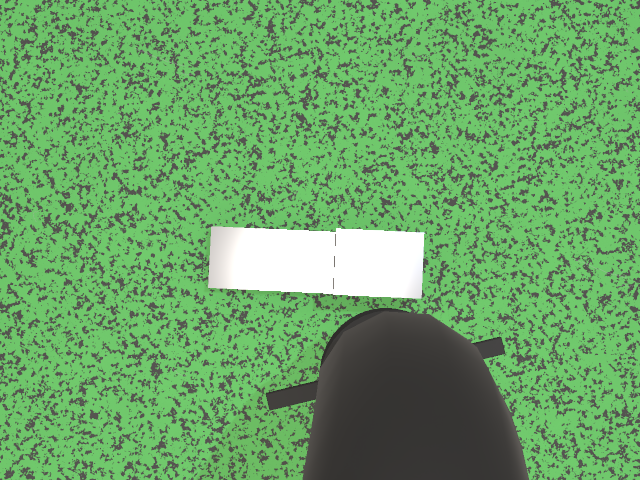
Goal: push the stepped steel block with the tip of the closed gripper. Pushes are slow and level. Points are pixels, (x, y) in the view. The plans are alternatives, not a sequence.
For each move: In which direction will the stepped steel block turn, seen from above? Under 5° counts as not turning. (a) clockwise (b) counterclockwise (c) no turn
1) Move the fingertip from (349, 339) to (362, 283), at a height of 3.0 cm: b
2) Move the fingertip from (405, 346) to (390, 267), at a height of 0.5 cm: b
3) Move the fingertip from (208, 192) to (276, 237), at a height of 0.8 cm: b
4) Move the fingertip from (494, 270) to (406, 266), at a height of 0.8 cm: c
